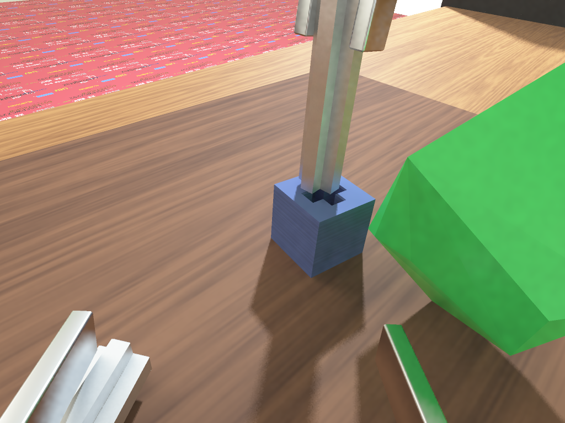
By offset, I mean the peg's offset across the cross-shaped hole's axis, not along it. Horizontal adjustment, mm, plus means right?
3.3 mm
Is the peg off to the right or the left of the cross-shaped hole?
It's off to the left.
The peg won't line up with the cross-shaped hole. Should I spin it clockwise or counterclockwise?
Spin it 13.7° clockwise.
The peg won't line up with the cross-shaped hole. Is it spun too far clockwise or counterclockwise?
It's spun 13.7° too far counterclockwise.
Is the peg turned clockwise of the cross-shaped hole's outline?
No.
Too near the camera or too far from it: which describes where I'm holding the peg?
Too far from it.
